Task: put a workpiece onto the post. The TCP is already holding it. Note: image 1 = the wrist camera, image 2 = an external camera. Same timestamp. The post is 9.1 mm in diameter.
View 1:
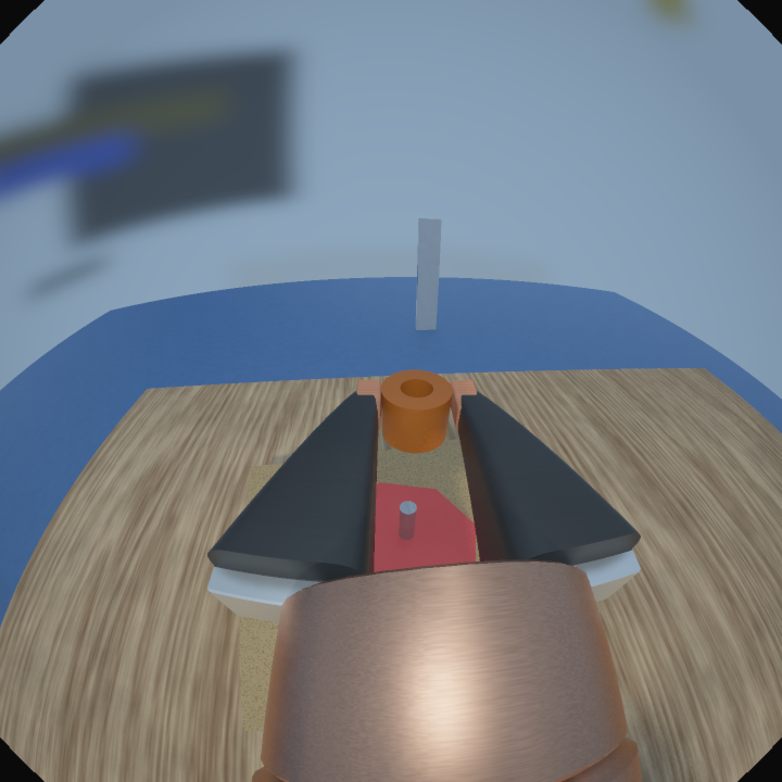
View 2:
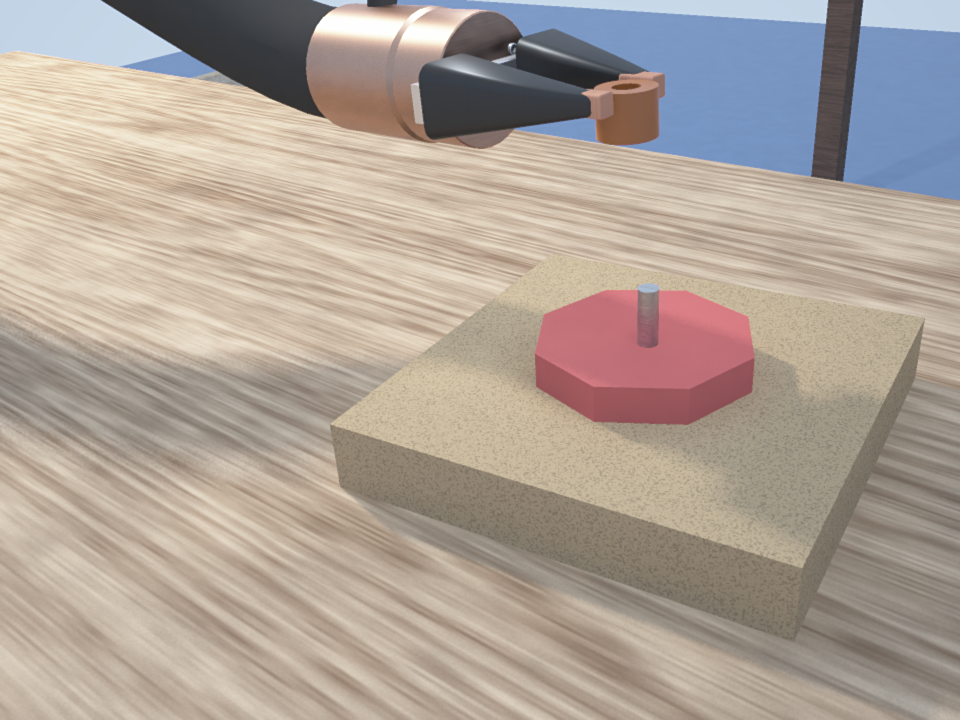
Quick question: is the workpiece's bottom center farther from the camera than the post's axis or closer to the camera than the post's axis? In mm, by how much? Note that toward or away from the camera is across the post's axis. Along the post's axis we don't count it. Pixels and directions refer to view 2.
Farther, 7.2 mm
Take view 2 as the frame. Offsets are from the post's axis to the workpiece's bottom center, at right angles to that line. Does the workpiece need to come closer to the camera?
Yes.
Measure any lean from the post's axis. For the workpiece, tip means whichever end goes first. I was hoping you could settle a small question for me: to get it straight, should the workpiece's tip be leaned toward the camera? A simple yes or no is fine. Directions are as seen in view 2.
No
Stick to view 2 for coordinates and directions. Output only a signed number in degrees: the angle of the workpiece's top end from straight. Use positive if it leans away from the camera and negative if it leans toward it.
2
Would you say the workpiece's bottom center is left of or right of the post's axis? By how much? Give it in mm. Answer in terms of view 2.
Left, 8.9 mm
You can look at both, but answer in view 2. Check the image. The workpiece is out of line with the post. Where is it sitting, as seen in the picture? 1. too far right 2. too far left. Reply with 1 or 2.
2
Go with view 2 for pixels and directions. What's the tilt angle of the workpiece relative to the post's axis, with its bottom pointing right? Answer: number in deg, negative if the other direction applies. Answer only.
+2
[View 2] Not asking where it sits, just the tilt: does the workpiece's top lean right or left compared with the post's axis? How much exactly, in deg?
Left, 2 deg
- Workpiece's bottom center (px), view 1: (414, 430)
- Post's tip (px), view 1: (408, 507)
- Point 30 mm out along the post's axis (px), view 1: (410, 468)
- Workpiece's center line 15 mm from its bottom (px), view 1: (416, 398)
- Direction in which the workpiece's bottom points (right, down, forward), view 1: [0.00, 0.83, 0.56]
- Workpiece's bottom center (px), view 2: (627, 136)
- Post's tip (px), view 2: (648, 288)
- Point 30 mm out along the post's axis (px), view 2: (649, 220)
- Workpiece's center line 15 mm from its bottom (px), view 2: (626, 98)
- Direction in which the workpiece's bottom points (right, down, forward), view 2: [0.10, 0.89, 0.45]
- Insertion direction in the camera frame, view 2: [0.07, 0.87, 0.48]
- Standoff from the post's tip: 62.0 mm
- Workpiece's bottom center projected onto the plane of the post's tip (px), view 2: (627, 280)
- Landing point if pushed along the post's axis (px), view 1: (408, 524)
